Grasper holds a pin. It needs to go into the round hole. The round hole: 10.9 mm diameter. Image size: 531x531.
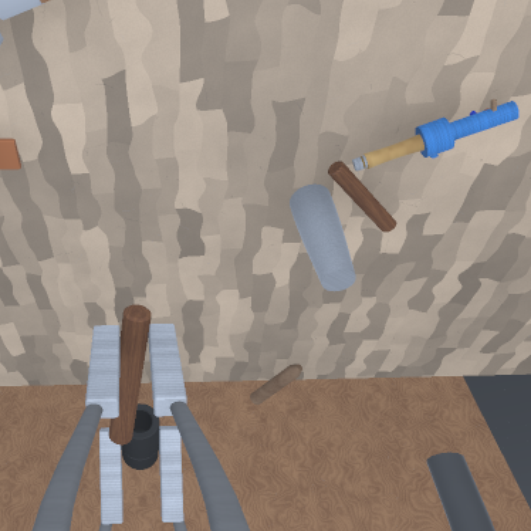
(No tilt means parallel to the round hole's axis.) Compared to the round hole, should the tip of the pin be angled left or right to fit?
Right.

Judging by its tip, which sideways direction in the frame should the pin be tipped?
Right

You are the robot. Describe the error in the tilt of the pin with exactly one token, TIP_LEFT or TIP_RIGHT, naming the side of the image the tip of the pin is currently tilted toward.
TIP_LEFT

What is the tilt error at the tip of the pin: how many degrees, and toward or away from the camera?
10.1° toward the camera

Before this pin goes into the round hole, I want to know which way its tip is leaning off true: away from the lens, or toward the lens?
Toward the lens

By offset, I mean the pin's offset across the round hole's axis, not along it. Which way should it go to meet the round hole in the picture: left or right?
Right

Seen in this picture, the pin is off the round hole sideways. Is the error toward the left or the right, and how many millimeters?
Toward the left, 8.6 mm

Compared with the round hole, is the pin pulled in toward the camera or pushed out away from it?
Pulled in

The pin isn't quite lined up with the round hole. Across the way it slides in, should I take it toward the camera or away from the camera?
away

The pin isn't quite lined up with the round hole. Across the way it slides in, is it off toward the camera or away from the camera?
toward
